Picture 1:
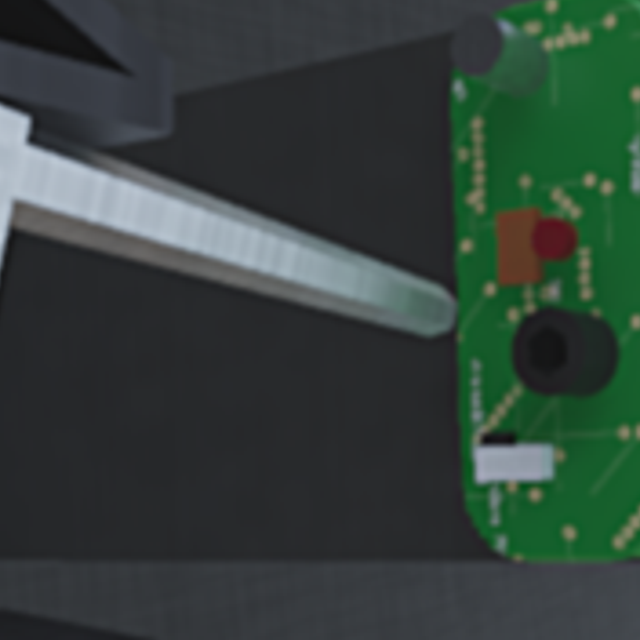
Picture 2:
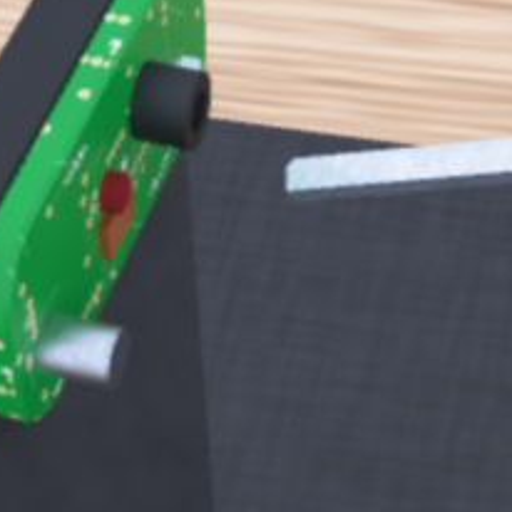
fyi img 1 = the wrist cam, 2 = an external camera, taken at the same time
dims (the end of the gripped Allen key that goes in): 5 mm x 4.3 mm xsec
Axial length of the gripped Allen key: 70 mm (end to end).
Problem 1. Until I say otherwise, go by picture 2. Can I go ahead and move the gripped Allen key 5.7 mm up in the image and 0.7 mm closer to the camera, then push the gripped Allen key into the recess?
No. Swing the gripped Allen key's back end 15.1° down in the image and 14.9° farther from the camera, pivoting on its tip. Turn it 14.1° counterclockwise, as seen from its back end. Then make that move, and push it straight in.
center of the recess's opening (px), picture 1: (547, 351)
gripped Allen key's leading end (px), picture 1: (435, 311)
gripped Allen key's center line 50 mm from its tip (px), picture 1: (162, 223)
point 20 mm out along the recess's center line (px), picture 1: (423, 338)
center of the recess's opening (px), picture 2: (198, 111)
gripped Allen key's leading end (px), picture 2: (293, 180)
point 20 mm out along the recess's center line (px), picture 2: (361, 144)
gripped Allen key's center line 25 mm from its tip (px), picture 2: (490, 162)
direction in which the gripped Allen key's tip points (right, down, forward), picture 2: [-0.91, 0.03, 0.42]
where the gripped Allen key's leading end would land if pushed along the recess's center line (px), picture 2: (191, 159)
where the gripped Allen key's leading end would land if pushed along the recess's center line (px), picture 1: (511, 321)
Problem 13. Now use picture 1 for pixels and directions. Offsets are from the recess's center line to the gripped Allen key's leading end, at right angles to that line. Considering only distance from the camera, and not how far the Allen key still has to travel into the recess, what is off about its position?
It is too far from the camera
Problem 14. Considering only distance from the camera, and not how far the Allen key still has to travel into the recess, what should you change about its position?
Move it closer to the camera
